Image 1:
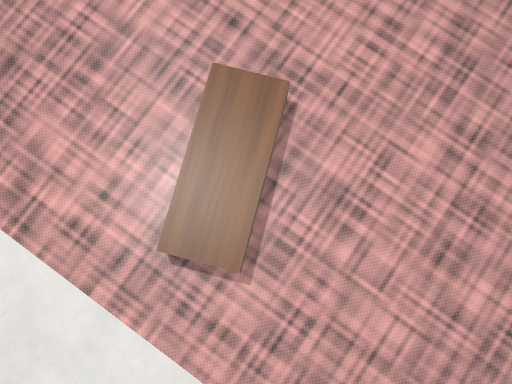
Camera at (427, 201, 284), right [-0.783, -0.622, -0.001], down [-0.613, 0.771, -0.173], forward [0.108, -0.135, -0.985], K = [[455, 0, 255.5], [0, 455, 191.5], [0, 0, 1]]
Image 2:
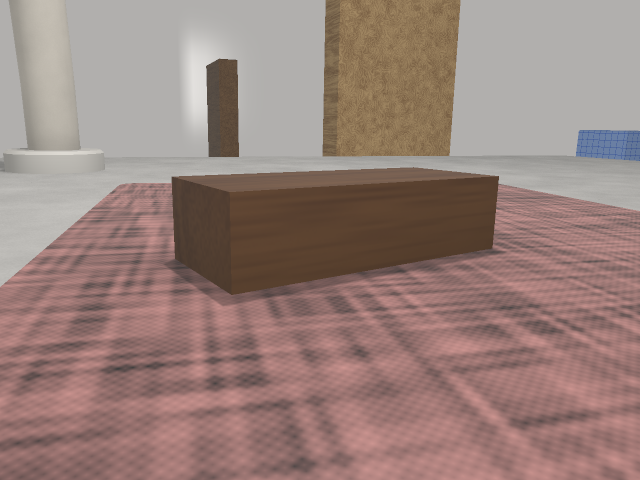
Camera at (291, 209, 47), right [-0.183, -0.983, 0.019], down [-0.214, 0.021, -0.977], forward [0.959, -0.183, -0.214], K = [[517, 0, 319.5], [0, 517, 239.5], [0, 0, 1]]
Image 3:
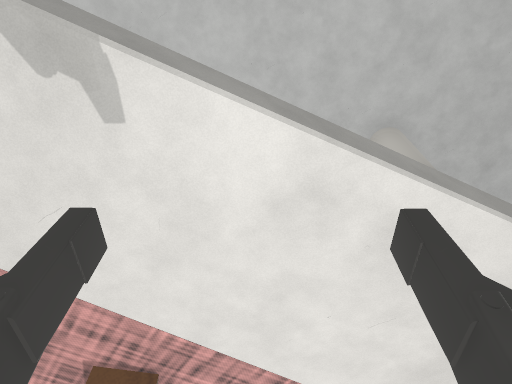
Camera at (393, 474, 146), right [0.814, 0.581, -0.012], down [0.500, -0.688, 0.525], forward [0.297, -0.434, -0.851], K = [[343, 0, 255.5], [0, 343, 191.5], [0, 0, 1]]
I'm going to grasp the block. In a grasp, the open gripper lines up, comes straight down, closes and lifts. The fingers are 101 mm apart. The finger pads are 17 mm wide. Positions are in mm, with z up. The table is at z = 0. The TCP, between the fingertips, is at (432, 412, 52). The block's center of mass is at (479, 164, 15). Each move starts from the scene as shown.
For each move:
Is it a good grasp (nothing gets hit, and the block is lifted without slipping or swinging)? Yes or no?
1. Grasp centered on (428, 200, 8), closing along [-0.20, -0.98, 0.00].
No
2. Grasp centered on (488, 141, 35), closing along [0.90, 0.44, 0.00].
No
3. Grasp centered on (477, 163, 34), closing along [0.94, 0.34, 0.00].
No
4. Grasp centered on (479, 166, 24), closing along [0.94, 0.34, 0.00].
Yes
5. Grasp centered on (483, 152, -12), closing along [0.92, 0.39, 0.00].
No
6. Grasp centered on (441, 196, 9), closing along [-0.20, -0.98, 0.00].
No
